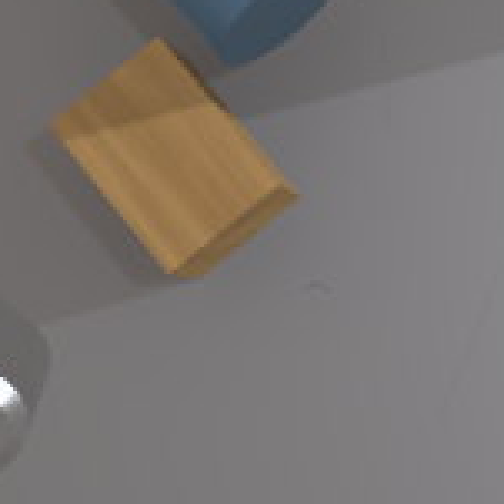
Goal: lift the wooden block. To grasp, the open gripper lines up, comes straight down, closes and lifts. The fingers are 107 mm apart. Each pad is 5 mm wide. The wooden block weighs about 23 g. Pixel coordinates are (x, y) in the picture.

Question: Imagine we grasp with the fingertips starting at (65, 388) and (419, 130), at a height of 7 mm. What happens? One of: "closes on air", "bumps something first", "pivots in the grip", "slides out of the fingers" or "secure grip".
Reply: closes on air
